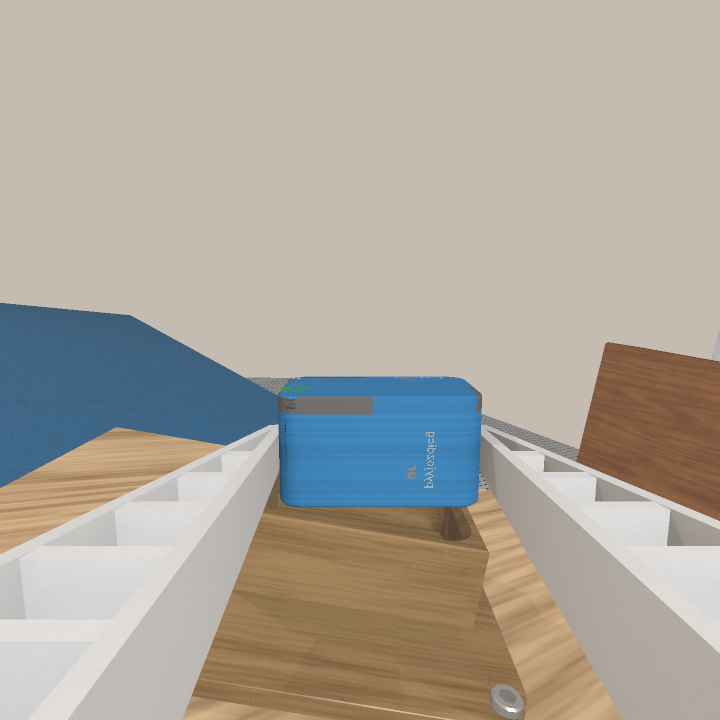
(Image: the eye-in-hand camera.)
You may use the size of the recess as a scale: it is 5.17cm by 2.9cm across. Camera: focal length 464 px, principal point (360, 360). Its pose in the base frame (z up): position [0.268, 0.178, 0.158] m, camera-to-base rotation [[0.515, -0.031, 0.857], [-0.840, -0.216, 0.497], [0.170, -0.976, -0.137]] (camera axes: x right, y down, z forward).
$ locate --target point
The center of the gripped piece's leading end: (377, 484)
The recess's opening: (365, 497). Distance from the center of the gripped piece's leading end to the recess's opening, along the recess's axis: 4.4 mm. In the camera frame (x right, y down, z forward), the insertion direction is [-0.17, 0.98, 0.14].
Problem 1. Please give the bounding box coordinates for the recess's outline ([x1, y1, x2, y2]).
[261, 463, 468, 539]
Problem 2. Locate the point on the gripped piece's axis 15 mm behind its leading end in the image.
(378, 431)
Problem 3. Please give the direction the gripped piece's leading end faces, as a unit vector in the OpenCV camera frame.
[0.00, 0.99, 0.14]
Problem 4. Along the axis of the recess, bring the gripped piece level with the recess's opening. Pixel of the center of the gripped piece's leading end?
(374, 499)
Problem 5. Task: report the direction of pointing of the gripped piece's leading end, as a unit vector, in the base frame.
[0.09, -0.14, -0.99]
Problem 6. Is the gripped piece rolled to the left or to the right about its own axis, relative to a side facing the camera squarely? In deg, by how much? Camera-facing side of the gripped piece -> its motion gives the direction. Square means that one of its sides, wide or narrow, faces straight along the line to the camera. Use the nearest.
2 deg right
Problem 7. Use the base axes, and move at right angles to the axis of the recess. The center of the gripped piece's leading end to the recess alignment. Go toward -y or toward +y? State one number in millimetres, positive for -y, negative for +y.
-2.6
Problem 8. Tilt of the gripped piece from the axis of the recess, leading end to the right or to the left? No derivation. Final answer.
Right
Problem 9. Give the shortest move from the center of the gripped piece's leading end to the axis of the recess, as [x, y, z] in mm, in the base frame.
[-1.0, 2.6, 0.0]
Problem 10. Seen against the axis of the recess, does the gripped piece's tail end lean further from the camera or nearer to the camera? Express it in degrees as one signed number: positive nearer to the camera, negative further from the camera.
1
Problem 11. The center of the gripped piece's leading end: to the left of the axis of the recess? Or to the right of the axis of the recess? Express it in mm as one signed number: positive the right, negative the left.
2.8
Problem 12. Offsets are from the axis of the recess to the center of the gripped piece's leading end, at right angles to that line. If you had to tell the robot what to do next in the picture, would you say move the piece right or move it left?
I'd say move it left.
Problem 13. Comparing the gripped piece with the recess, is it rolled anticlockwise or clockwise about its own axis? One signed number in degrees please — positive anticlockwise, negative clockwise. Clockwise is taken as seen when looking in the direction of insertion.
1
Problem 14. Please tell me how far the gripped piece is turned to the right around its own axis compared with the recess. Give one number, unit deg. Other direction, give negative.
1
